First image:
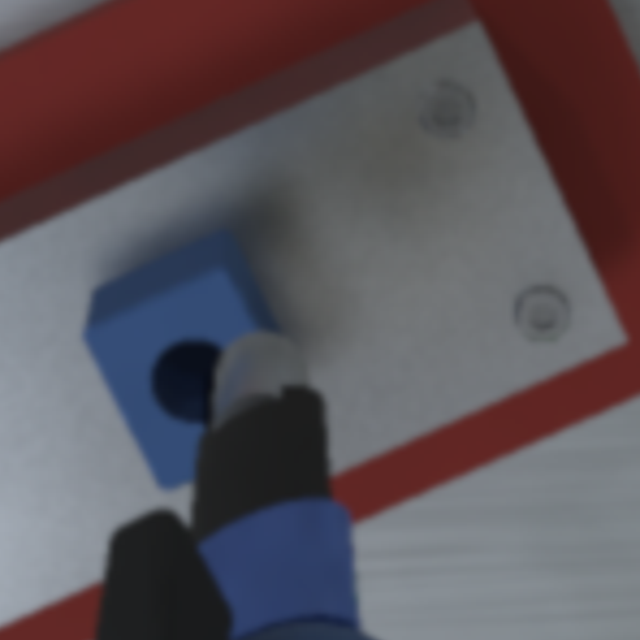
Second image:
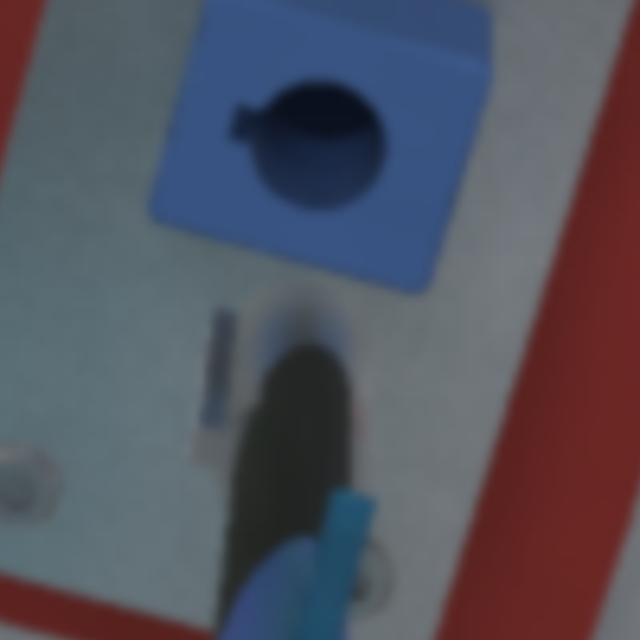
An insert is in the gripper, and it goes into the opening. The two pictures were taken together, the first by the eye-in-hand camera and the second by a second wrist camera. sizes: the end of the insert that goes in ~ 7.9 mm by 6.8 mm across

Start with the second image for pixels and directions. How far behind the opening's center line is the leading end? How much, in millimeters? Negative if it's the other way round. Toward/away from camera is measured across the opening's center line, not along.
6.7
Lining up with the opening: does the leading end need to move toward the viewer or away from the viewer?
Toward
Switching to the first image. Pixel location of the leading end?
[262, 374]
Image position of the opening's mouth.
[194, 381]
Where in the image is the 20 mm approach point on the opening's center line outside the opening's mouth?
[188, 466]
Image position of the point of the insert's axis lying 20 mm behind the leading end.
[260, 458]
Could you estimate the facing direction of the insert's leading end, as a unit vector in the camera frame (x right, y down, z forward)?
[-0.01, -0.17, 0.99]
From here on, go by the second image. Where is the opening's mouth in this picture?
[318, 145]
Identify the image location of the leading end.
[300, 343]
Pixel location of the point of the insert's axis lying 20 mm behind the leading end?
[289, 499]
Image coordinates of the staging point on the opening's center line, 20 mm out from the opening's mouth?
[300, 267]
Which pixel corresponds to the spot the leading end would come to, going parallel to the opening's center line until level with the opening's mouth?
[310, 270]
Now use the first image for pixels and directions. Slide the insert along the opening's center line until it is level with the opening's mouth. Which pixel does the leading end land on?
[261, 331]
